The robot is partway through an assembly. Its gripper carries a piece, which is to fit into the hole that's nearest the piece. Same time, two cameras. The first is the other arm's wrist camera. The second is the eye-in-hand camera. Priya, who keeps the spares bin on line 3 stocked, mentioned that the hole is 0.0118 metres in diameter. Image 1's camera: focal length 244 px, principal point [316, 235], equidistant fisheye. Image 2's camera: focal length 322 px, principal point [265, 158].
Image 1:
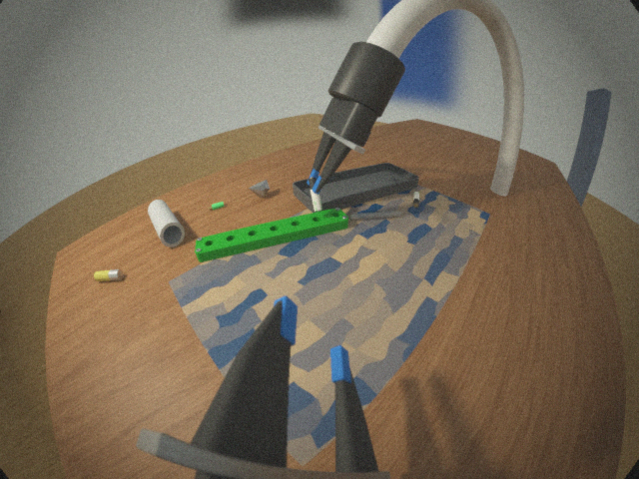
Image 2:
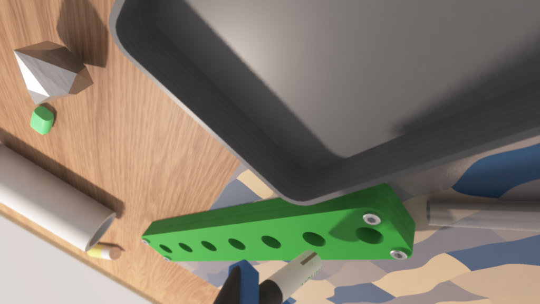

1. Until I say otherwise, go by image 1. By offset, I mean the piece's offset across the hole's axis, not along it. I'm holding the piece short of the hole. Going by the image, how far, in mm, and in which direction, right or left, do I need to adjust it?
3.3 mm, left

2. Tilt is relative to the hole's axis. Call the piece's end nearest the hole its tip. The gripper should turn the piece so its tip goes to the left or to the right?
So the tip goes to the left.

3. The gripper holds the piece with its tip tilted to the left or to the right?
The tip is tilted to the right.

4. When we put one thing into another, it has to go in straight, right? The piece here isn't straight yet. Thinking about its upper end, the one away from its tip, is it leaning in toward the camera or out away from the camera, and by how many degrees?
Out away from the camera, 32 degrees.

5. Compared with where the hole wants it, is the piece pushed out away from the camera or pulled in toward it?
Pushed out

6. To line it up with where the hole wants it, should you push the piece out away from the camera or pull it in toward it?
Pull in

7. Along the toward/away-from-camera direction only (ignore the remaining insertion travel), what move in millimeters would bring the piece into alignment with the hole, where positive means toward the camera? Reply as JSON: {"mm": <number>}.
{"mm": 1.7}
